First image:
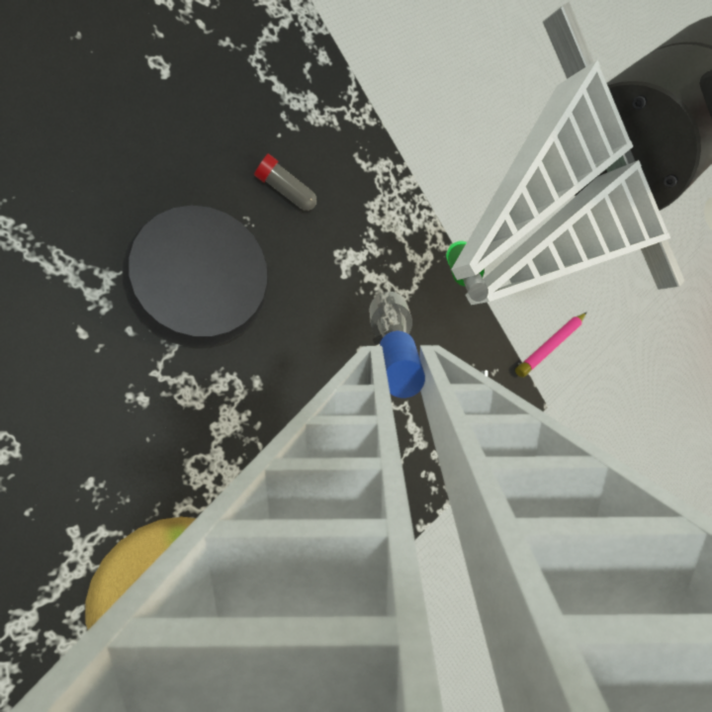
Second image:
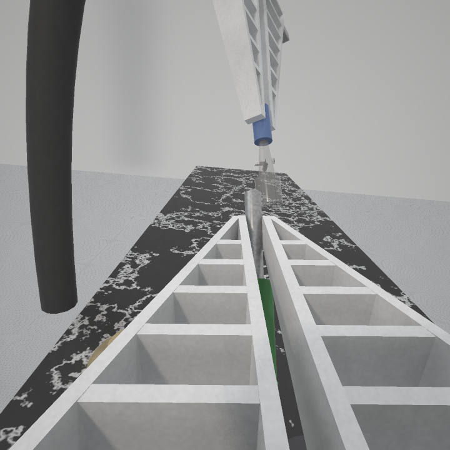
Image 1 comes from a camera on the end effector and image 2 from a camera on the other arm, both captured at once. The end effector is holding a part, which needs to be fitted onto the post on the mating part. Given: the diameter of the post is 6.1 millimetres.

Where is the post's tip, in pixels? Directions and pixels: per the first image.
[478, 292]
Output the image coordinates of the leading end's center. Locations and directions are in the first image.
[388, 309]
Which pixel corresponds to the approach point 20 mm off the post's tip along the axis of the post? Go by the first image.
[487, 309]
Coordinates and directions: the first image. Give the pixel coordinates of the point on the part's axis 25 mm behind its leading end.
[394, 337]
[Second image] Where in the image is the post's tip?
[252, 193]
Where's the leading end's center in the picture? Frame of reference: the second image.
[270, 205]
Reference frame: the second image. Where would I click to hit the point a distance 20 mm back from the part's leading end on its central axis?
[265, 166]
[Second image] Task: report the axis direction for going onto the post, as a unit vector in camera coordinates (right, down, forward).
[-0.01, 0.95, -0.33]
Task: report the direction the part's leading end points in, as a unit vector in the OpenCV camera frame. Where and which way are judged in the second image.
[0.07, 0.97, -0.23]
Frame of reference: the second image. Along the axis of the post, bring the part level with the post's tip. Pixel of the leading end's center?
[270, 218]
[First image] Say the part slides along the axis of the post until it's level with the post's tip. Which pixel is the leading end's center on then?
[389, 304]
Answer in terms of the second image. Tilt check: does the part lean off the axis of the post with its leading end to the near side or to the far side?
Far side
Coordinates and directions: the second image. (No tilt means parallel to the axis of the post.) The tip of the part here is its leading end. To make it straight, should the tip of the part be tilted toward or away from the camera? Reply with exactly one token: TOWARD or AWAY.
TOWARD
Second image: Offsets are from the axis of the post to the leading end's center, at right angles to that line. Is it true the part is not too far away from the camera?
No
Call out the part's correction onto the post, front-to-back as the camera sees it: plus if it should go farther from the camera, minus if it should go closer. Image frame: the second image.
-27.4 mm
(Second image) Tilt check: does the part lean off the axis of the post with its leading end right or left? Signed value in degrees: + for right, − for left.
3
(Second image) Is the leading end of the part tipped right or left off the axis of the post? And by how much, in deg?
3° right
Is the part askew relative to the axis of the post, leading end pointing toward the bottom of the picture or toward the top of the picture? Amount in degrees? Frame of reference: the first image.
1° up
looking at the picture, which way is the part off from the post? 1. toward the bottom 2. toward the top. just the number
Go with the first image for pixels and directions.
1
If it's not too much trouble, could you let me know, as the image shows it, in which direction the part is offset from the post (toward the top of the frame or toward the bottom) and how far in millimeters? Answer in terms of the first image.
Toward the bottom of the frame, 5.0 mm
